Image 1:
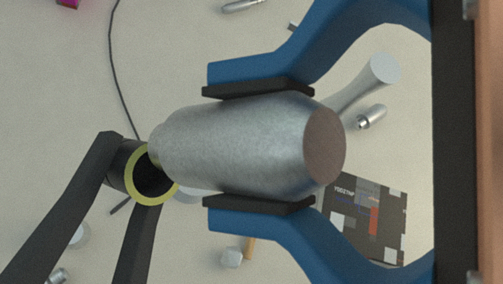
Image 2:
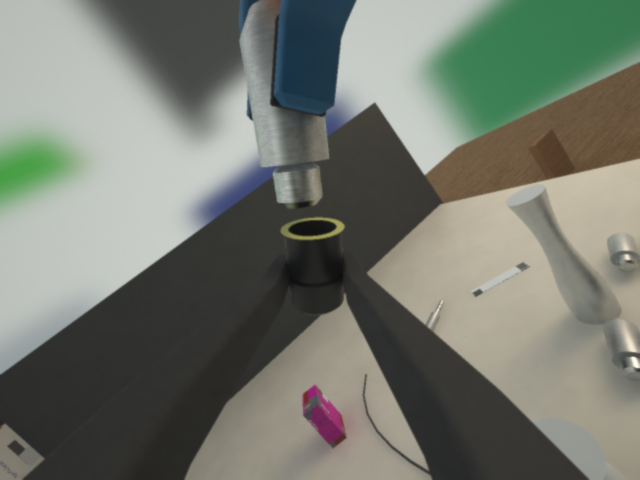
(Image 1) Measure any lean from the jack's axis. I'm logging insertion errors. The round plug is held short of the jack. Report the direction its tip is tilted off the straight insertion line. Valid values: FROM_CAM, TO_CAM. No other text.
FROM_CAM
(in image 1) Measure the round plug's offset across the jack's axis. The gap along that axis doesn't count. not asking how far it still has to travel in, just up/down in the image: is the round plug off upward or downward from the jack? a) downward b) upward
b
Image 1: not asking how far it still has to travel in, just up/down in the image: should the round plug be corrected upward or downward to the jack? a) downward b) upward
a
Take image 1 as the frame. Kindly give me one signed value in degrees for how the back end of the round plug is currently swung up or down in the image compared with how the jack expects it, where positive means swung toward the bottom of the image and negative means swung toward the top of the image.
-5.6°
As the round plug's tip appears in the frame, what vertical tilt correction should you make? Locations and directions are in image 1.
Tip tilted up
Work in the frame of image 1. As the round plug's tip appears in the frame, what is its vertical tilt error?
Tip tilted down
